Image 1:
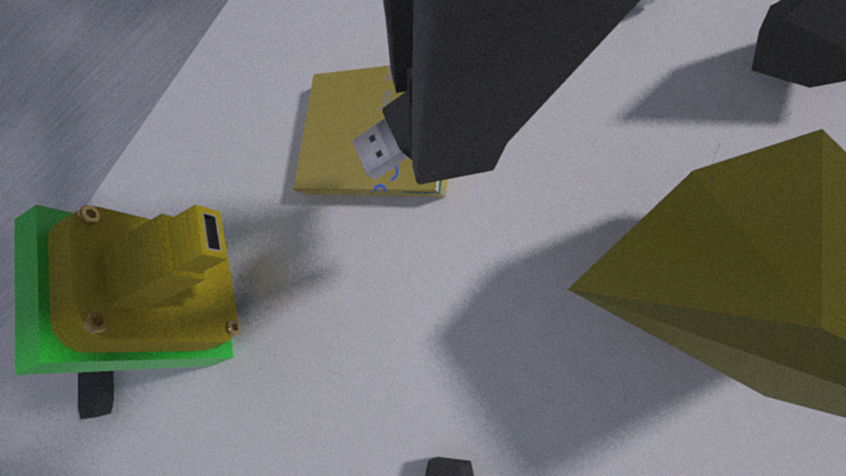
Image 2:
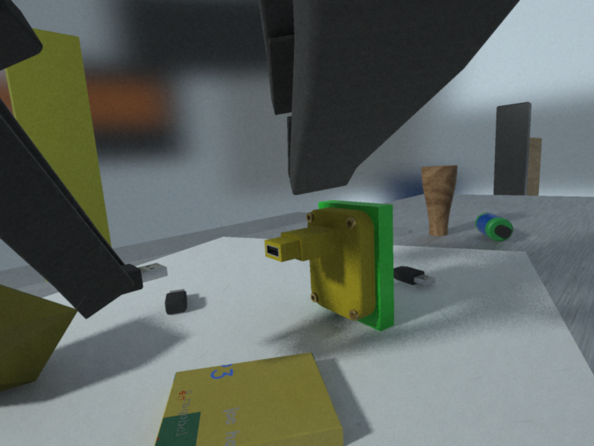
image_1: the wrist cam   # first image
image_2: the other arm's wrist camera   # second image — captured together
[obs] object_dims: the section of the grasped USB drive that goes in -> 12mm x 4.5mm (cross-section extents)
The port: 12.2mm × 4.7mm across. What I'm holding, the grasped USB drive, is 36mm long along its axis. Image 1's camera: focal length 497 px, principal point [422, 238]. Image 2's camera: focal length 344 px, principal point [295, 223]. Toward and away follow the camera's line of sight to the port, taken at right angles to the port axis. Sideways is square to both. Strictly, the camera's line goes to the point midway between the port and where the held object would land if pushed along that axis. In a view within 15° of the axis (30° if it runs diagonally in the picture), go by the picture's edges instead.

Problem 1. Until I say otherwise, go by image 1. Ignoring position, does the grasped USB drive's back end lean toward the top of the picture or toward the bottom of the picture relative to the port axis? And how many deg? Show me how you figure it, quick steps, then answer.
Leading end at [363, 160]
10 mm back along its center line: [392, 140]
If it were straight, that would be at [393, 144]
The difference has a component of 3.9 px toward the top of the picture
At about 3.79 px/mm, that's 3.9 / 3.79 = 1.0 mm
Its back end leans asin(1.0 / 10) = 6° that way, so its leading end points toward the bottom of the picture
Answer: up, 6 degrees

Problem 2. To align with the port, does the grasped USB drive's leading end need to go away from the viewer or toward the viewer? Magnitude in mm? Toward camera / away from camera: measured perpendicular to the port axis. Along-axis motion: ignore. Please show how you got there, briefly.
Image 1: leading end at [363, 160], port at [211, 231]
Image 2: leading end at [162, 269], port at [272, 250]
Let g be the gap along the axis, d the offset away from image 1's camera, and s the offset downward in image 1
s ≈ 2.4 mm
In image 1 it looks 43.2 mm out along the axis: 0.77 g + 0.64 d - 0.01 s = 43.2
In image 2 it looks -3.1 mm across the axis (down is positive): 0.96 d + 0.28 s = -3.1
Solving: g = 59.4 mm, d = -3.9 mm
Answer: away, 3.9 mm

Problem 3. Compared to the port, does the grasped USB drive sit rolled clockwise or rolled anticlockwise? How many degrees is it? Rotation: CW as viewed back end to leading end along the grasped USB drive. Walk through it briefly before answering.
Across its leading end, its midline runs from [356, 143] to [370, 178]
Matched to the port, that would run from [356, 143] to [370, 177]
So it's rolled about 0°
Answer: 0 degrees

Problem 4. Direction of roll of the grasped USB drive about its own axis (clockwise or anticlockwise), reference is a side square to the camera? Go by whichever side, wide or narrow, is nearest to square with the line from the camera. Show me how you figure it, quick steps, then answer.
Across its leading end, its midline runs from [356, 143] to [370, 178]
Square to the camera, that would run from [350, 141] to [375, 178]
So it's rolled about 34° clockwise
Answer: clockwise

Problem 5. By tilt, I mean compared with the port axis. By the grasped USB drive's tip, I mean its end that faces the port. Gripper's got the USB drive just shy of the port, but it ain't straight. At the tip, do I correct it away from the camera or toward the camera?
Away

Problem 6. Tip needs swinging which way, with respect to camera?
Away from the camera.
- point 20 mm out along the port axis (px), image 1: [258, 206]
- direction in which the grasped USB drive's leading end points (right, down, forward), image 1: [-0.82, 0.49, 0.29]
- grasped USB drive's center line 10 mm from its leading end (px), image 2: [141, 274]
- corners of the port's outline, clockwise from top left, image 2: [266, 245], [278, 248], [278, 256], [267, 252]
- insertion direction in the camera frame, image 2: [0.81, -0.15, 0.56]
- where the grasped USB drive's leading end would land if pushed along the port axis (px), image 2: [268, 246]
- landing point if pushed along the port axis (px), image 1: [208, 242]

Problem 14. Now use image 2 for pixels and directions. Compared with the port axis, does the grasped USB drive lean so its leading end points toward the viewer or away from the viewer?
away

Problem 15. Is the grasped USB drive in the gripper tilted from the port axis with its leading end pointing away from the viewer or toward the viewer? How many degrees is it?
away, 7 degrees
